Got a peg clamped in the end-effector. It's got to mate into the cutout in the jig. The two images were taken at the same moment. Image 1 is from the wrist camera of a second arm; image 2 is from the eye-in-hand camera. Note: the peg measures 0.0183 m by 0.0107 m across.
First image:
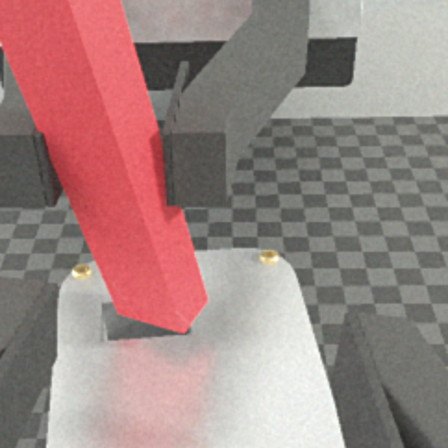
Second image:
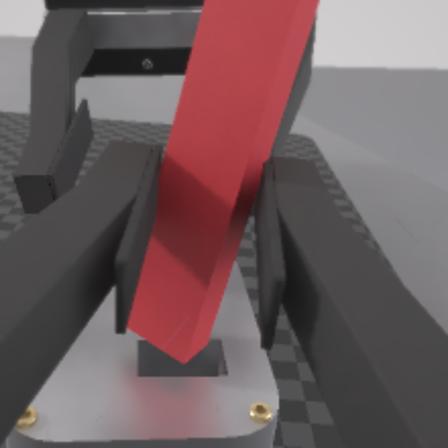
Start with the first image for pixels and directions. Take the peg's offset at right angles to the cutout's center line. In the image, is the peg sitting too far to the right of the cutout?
Yes
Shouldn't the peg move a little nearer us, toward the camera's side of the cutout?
No
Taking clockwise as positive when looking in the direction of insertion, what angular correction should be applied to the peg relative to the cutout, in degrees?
-36°
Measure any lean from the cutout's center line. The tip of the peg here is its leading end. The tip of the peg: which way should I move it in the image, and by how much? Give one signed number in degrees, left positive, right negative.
11°
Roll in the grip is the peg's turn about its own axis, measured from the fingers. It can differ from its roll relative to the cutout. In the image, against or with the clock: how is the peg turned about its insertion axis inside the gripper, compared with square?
with the clock
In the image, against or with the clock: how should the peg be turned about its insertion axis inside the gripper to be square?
against the clock
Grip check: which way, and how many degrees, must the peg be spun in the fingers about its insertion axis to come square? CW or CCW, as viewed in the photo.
CCW 28°
